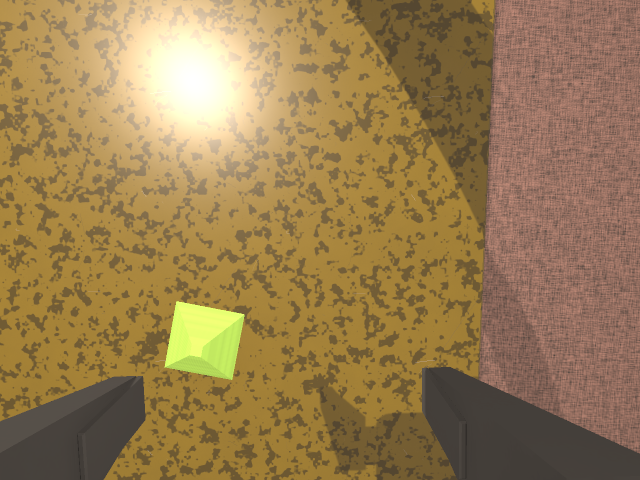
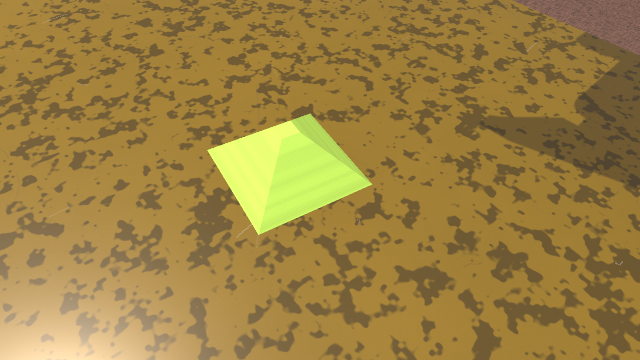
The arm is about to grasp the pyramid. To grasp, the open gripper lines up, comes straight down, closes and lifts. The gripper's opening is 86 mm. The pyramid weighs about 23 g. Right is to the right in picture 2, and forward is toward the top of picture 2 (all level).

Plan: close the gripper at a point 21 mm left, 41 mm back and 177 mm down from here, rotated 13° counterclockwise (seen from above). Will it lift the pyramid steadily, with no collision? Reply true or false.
false
